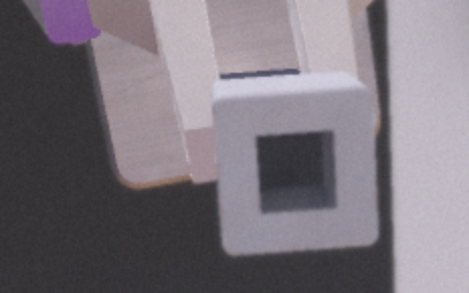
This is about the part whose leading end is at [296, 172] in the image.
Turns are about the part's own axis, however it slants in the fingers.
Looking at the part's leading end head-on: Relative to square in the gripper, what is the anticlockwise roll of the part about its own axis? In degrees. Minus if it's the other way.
-5

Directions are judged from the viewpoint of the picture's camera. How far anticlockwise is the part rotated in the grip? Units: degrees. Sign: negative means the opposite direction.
-5

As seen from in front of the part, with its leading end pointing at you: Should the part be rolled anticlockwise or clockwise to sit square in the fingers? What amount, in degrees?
anticlockwise, 5°
